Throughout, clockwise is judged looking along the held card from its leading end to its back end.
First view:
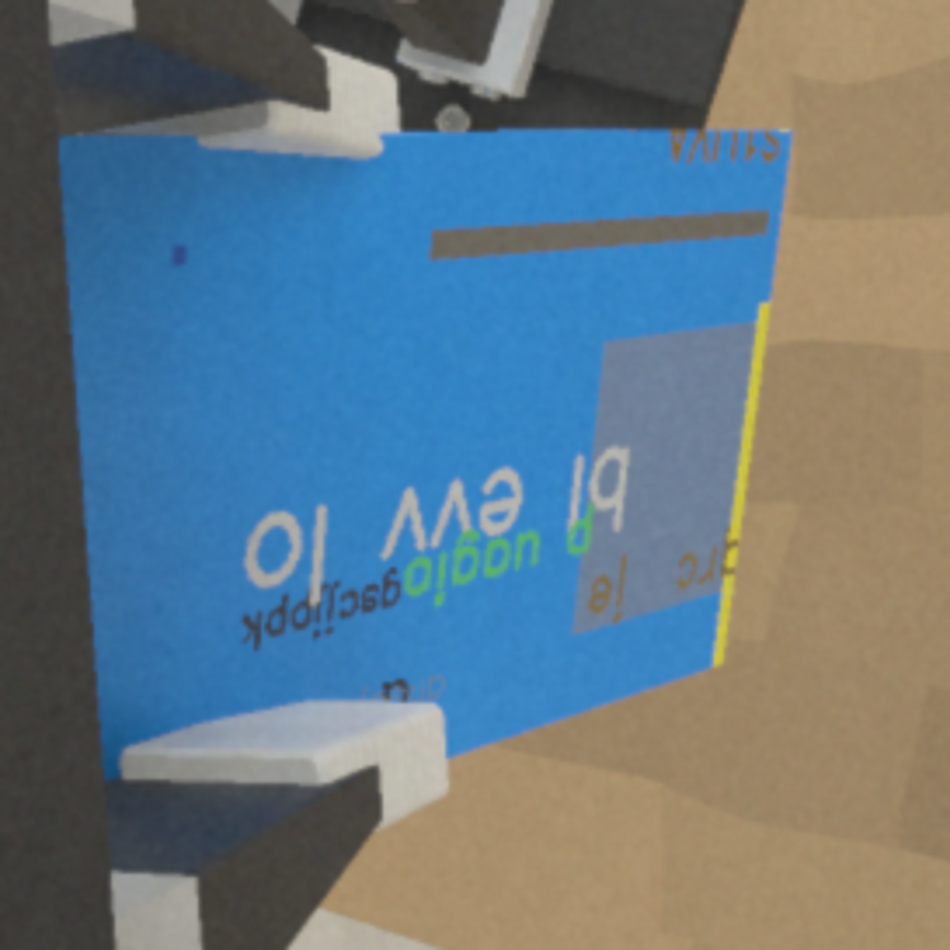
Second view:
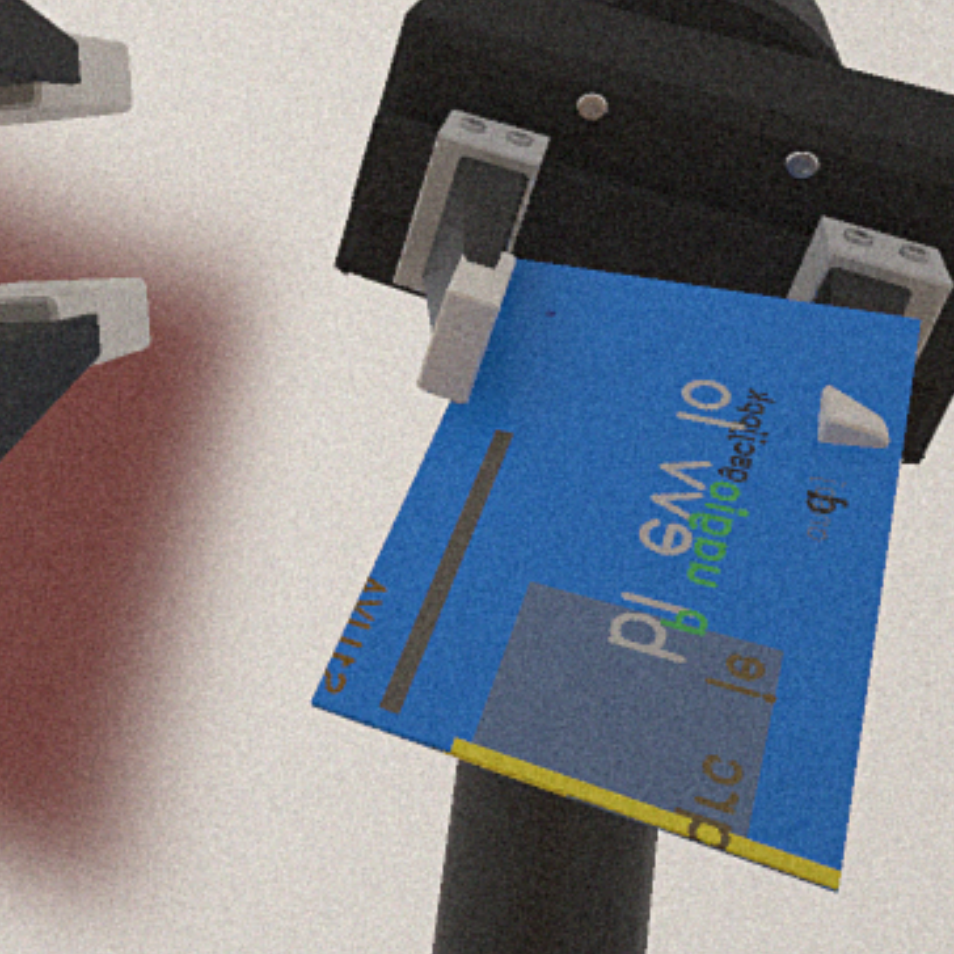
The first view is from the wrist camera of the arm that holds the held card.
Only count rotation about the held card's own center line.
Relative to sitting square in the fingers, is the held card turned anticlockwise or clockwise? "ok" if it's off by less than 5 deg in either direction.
anticlockwise
